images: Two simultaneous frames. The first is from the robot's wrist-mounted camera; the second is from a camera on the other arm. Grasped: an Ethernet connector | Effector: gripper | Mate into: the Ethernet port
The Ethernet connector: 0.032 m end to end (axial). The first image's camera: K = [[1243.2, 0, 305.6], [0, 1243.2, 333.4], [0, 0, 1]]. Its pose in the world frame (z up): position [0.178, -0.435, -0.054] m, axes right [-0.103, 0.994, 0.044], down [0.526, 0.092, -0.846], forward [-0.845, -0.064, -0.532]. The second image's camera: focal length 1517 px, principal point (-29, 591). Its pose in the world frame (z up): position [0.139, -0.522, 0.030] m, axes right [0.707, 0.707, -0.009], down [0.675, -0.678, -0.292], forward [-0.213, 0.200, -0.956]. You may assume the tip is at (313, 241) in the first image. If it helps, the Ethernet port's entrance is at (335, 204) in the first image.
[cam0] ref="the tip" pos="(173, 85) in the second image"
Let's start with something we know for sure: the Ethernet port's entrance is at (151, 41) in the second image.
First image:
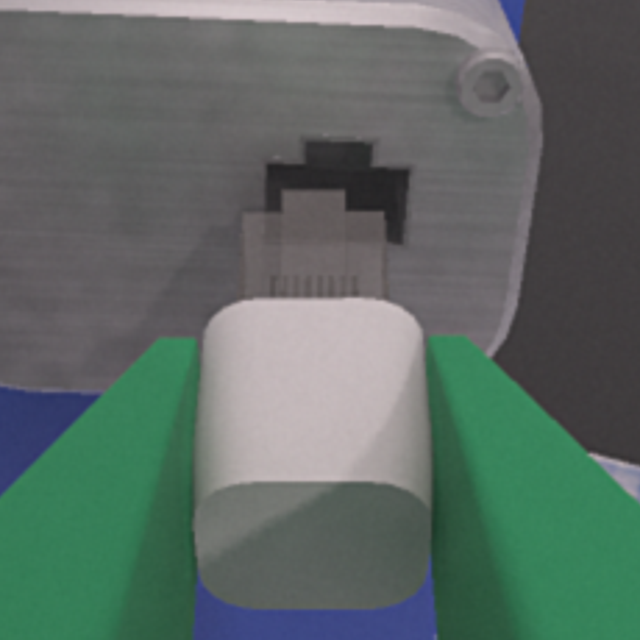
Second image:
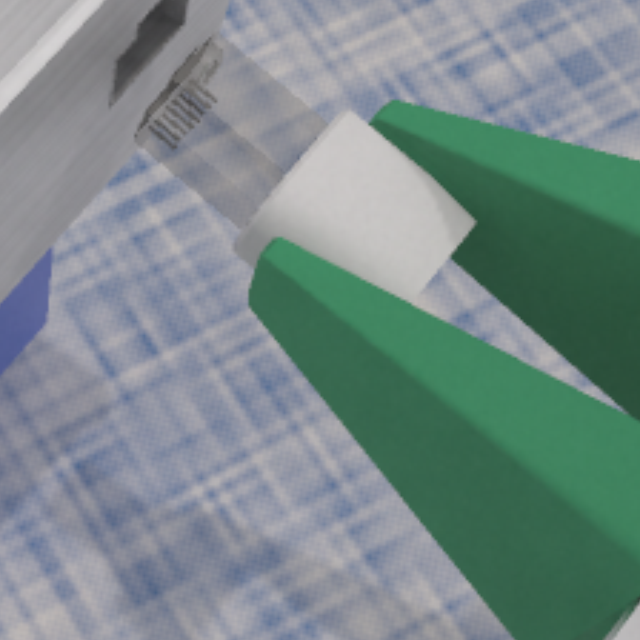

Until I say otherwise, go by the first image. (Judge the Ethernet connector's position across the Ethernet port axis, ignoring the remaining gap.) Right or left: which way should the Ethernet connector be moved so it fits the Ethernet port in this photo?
right
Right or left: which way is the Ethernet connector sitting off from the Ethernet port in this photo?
left
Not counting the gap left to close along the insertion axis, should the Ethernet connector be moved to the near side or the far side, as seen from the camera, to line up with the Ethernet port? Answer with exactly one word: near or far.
near
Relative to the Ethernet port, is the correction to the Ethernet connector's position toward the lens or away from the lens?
Toward the lens
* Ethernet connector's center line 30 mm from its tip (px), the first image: (312, 521)
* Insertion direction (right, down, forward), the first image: [0.00, -0.53, 0.85]
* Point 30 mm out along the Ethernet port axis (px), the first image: (345, 405)
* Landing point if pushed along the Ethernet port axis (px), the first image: (313, 218)
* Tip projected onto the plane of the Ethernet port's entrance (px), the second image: (138, 62)
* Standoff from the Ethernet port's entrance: 4 mm
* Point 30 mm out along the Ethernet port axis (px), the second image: (394, 203)
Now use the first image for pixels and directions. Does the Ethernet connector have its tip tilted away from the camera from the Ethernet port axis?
No
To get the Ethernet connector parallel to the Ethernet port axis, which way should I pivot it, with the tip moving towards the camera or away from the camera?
Away
